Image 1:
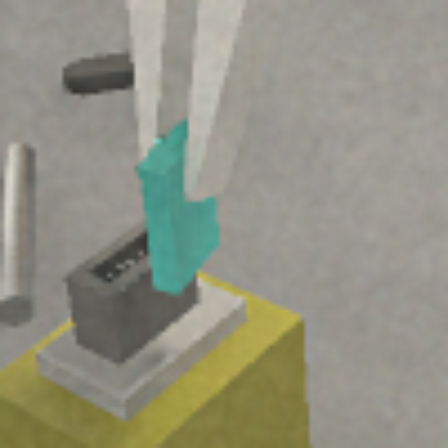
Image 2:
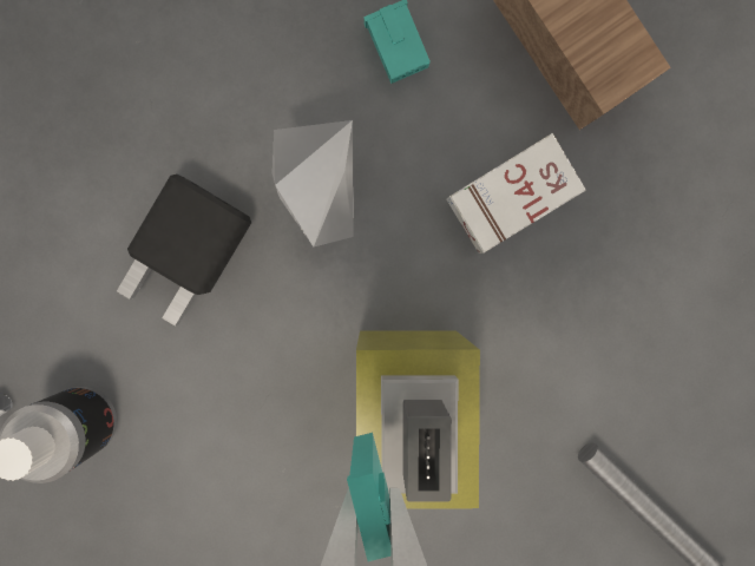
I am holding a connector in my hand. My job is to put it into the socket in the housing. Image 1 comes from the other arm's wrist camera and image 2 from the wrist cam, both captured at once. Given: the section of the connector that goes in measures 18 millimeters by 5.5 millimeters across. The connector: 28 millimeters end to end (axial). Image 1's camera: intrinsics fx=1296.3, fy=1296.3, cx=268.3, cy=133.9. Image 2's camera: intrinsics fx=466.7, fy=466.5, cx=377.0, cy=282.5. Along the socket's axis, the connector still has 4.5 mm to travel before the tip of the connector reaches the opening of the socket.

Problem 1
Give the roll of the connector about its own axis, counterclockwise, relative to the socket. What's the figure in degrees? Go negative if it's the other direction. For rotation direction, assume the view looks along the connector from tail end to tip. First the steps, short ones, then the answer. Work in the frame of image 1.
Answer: Across its tip, its midline runs from (175,263) to (200,269)
Matched to the socket, that would run from (177,262) to (198,271)
So it's rolled about 14° counterclockwise
=> 14
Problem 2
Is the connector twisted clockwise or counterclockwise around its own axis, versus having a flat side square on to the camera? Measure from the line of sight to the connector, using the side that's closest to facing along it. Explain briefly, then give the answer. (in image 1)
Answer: Across its tip, its midline runs from (175,263) to (200,269)
Square to the camera, that would run from (174,268) to (201,265)
So it's rolled about 31° clockwise
=> clockwise
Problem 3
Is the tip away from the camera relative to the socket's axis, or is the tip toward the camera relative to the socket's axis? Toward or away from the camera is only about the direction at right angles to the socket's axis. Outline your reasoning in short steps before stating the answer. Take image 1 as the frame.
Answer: Image 1: tip at (188,266), socket at (129,254)
Image 2: tip at (370,464), socket at (429,459)
Let g be the gap along the axis, d the offset away from image 1's camera, and s the offset to the right in image 1
s ≈ 11.4 mm
In image 1 it looks -4.0 mm out along the axis: 0.82 g + 0.58 d - 0.01 s = -4.0
In image 2 it looks -16.4 mm across the axis (right is positive): 0.51 d - 0.86 s = -16.4
Solving: g = 4.4 mm, d = -12.9 mm
=> toward
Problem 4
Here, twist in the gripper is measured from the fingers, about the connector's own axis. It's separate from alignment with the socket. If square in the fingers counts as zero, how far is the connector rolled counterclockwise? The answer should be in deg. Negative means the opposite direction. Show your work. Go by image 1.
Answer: Across its tip, its midline runs from (175,263) to (200,269)
Square in the fingers, that would run from (177,262) to (198,271)
So it's rolled about 14° counterclockwise
=> 14
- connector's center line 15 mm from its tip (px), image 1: (181,203)
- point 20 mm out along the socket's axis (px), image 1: (118,173)
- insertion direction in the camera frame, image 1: [0.06, 0.86, 0.51]
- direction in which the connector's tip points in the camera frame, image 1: [0.06, 0.86, 0.51]
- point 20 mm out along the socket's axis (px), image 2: (438,492)
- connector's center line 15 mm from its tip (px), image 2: (370,489)
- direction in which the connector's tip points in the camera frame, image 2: [-0.01, -0.04, 1.00]
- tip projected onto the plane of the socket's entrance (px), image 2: (370,457)
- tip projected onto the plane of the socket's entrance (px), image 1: (190,284)
